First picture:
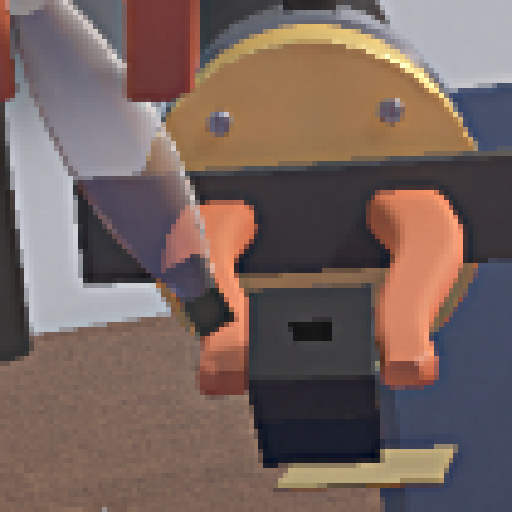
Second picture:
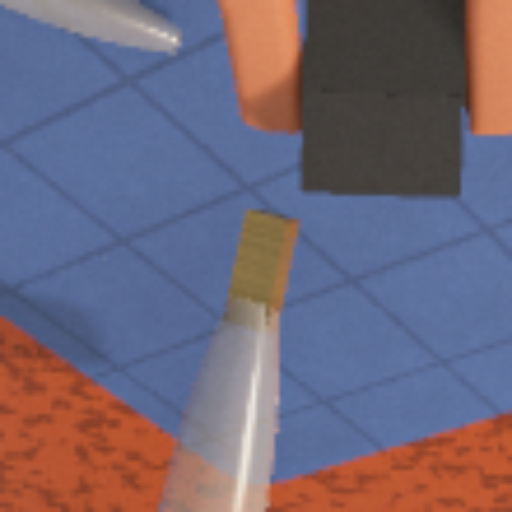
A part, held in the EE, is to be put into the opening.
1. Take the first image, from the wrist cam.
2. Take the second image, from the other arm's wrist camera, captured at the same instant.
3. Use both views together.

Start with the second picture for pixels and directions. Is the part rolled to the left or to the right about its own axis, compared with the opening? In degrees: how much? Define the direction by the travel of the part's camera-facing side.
Hard to tell from this view: probably between 29° left and 4° right. I'd look again from closer, or from another side.
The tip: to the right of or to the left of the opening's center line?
Left
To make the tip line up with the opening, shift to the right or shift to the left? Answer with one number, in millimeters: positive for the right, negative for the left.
11.7
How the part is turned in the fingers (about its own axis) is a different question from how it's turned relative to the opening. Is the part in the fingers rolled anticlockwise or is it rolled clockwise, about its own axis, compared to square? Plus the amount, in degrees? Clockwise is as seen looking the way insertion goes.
Hard to tell from this view: somewhere between 9° anticlockwise and 42° anticlockwise. A closer look or another angle would help.
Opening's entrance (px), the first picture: [309, 331]
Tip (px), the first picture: [215, 321]
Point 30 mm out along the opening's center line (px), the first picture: [290, 193]
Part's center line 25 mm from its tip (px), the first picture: [152, 212]
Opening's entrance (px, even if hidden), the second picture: [382, 188]
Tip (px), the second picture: [272, 214]
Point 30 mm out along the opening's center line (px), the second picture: [374, 458]
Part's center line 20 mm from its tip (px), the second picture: [236, 391]
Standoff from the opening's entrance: 3.2 mm
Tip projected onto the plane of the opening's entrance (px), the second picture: [273, 184]
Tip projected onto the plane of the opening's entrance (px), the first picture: [218, 334]
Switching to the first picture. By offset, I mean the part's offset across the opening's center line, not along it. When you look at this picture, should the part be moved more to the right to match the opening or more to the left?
right
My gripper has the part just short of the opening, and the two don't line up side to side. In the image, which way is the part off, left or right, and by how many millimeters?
Left, 11.6 mm
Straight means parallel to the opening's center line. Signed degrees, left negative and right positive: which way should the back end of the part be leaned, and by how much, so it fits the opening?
+10°
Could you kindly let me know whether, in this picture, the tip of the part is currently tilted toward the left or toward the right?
The tip is tilted toward the right.
